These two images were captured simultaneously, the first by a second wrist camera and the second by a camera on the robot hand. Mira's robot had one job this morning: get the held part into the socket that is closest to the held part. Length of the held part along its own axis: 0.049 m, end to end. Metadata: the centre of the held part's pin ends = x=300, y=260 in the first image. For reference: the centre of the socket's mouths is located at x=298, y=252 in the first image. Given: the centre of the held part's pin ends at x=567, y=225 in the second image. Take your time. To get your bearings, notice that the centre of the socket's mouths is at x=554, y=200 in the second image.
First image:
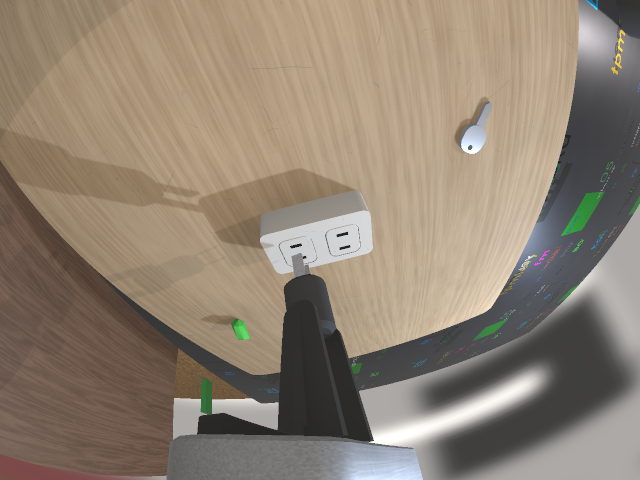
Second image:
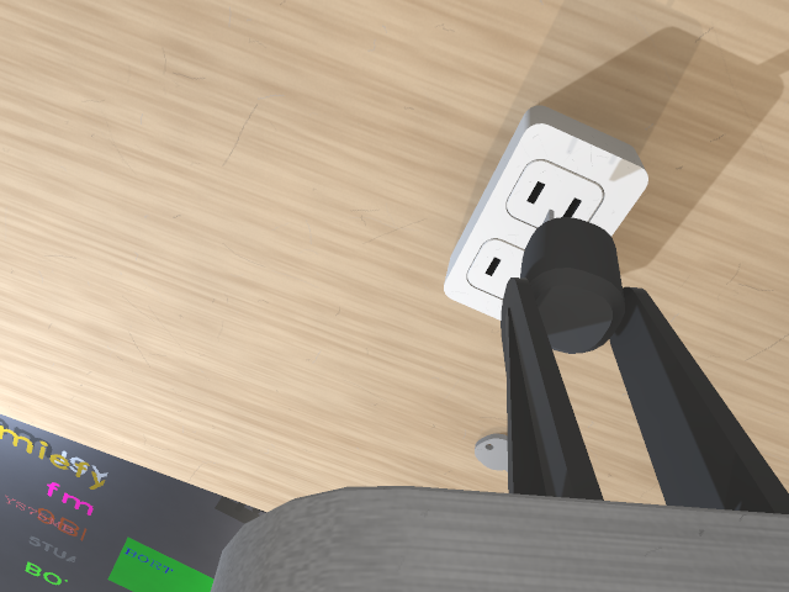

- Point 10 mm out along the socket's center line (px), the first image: x=300, y=264
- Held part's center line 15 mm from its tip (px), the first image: x=303, y=280
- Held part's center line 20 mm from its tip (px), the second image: x=568, y=257
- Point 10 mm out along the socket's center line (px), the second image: x=555, y=214
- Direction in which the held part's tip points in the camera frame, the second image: [0.24, -0.54, 0.80]
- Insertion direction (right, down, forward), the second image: [0.19, -0.54, 0.82]
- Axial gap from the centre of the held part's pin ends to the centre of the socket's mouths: 11.2 mm
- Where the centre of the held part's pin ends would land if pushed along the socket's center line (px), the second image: x=565, y=210
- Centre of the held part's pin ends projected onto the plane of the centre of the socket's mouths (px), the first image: x=298, y=247
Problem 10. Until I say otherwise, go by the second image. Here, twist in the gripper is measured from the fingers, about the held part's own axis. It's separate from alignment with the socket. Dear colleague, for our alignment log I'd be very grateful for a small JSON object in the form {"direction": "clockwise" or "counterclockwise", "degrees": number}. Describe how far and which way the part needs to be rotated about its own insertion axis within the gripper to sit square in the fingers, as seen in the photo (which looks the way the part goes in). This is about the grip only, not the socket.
{"direction": "counterclockwise", "degrees": 10}
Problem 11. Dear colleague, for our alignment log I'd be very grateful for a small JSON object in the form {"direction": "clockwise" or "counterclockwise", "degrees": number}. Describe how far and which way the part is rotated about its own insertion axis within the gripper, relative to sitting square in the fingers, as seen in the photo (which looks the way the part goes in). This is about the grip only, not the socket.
{"direction": "clockwise", "degrees": 10}
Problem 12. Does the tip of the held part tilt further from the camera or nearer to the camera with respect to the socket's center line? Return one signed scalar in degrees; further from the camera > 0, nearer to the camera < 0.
0
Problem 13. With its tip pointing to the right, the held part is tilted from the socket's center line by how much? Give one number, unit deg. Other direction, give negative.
3
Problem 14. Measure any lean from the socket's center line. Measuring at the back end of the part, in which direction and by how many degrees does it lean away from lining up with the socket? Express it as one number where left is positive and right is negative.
+3°
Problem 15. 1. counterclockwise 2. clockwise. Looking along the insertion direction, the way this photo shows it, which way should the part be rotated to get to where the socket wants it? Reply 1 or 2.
2
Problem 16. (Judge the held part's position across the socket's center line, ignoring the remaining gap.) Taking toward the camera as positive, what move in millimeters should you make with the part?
3.8 mm
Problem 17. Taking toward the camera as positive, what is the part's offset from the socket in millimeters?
-3.8 mm
